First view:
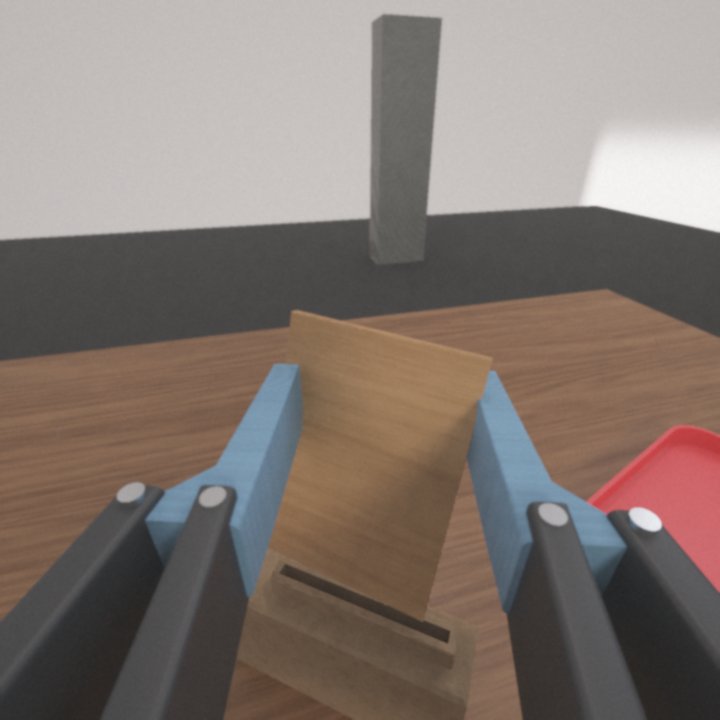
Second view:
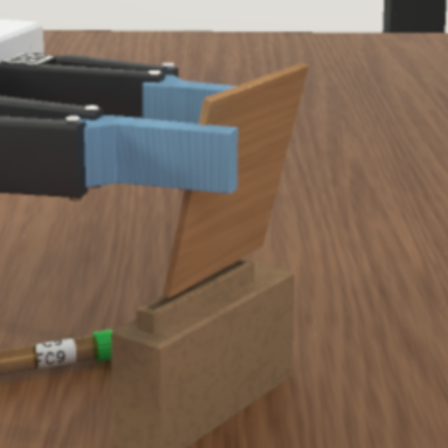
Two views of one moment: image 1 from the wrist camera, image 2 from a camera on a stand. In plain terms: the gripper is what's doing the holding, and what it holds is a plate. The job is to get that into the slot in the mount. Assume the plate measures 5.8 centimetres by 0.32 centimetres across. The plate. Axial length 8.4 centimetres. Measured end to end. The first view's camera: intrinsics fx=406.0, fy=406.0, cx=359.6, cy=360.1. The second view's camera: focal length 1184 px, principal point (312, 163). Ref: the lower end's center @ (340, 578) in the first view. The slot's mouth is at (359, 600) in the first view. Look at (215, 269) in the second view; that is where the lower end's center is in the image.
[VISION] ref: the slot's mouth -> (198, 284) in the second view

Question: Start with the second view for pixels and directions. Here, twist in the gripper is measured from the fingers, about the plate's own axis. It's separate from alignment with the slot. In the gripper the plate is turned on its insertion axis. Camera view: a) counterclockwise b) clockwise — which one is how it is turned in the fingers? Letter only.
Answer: b
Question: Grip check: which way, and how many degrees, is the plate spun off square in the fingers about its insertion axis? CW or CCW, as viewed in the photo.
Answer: CW 19.0°
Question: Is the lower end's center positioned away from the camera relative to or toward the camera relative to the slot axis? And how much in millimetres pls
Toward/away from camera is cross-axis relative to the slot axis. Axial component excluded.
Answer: Away, 5 mm
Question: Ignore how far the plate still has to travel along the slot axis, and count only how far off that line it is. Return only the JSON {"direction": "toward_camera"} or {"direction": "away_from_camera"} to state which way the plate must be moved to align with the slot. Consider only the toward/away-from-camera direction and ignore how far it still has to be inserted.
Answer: {"direction": "toward_camera"}
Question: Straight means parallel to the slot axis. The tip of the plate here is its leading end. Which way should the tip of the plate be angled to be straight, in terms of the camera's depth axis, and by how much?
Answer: Toward the camera, 12.9°
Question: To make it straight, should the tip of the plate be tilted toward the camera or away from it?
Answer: The tip should be tilted 12.9° toward the camera.
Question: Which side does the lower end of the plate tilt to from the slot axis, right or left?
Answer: Left
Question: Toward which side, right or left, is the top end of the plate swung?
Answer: right
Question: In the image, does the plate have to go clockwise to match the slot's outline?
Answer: No.
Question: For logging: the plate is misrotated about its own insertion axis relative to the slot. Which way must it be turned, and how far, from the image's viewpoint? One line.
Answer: counterclockwise 1.7 degrees
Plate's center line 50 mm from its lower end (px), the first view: (364, 444)
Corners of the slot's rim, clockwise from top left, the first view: (285, 563), (450, 630), (448, 643), (279, 573)
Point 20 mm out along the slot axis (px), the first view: (359, 562)
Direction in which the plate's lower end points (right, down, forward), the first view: [-0.16, 0.95, 0.28]
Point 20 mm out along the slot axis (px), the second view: (198, 236)
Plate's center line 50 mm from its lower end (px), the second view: (240, 161)
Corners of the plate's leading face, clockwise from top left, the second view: (162, 294), (256, 243), (262, 246), (168, 298)
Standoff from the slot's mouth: 4 mm
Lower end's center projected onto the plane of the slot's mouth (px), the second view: (215, 279)
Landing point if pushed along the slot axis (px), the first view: (340, 585)
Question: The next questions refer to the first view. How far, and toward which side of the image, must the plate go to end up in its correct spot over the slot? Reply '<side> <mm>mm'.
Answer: right 6mm
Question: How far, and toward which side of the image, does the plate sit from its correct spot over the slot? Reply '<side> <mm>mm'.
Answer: left 6mm
